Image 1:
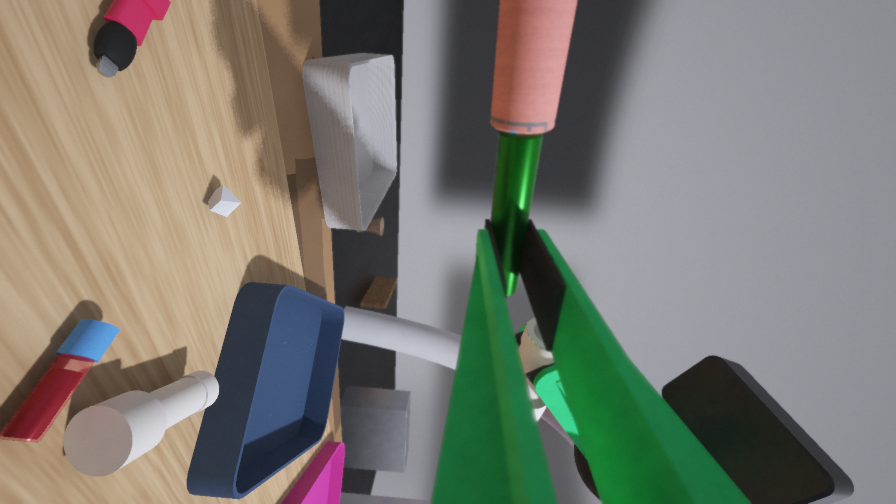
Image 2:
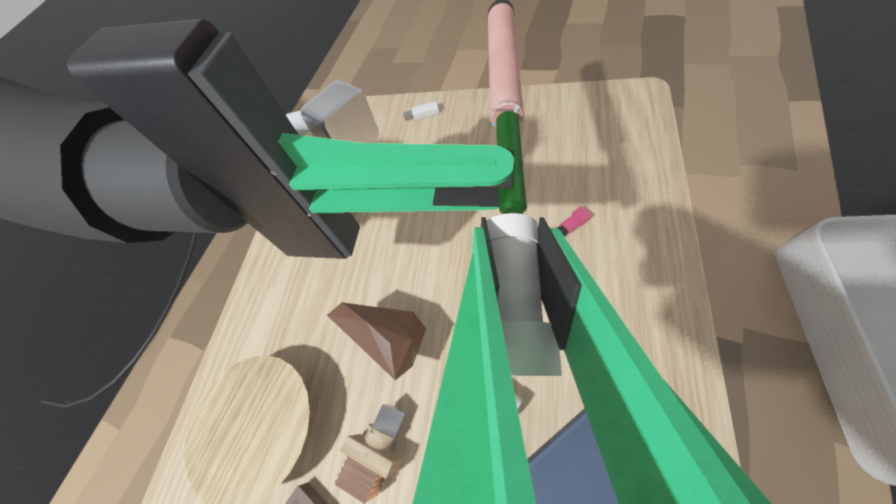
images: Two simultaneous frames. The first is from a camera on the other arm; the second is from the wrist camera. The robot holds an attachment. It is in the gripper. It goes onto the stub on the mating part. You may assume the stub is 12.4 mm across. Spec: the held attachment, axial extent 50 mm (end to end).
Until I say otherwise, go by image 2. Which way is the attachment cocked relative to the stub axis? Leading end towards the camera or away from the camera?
Towards
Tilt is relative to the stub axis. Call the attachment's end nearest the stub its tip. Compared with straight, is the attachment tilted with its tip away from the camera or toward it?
It's tilted with its tip toward the camera.
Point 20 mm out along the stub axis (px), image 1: (495, 325)
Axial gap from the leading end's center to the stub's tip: 20.8 mm
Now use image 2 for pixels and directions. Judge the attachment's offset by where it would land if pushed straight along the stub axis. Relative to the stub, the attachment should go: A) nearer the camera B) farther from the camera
B
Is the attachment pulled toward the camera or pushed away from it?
pulled
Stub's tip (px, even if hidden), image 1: (500, 289)
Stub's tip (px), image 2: (513, 212)
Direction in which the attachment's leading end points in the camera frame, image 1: [0.15, -0.81, -0.57]
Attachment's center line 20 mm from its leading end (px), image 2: (512, 280)
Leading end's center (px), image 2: (508, 225)
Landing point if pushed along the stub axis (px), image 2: (506, 179)
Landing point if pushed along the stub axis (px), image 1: (560, 295)
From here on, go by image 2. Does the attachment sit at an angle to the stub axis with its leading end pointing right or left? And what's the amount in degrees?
0 deg
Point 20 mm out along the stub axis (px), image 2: (515, 252)
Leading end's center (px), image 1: (549, 333)
